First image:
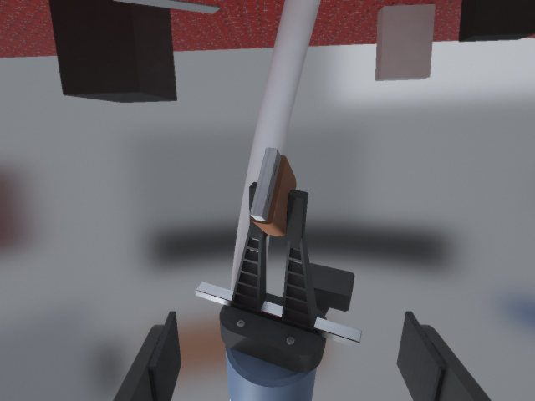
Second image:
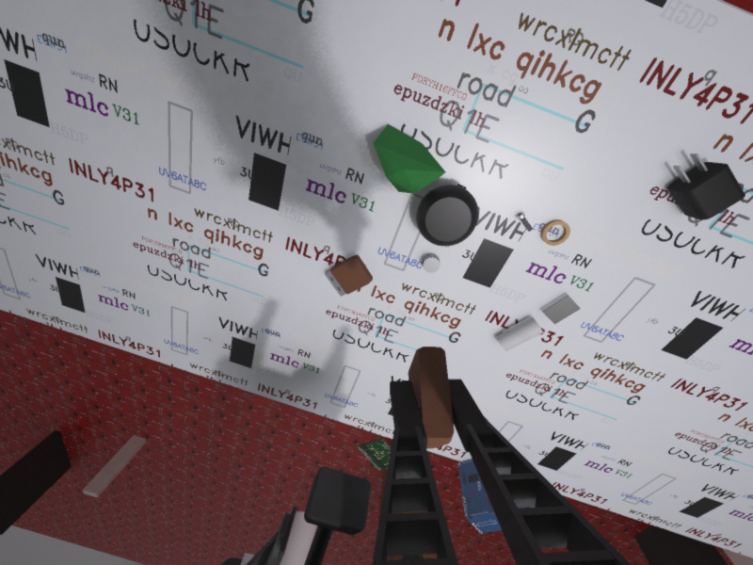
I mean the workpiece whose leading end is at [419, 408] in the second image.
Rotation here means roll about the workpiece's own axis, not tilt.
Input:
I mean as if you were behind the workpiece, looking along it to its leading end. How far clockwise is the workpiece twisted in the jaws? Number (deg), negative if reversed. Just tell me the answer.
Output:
+3
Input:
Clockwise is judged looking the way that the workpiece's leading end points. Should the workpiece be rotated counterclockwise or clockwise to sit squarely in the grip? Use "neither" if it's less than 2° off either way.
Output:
counterclockwise
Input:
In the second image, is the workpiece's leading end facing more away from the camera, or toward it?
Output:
away
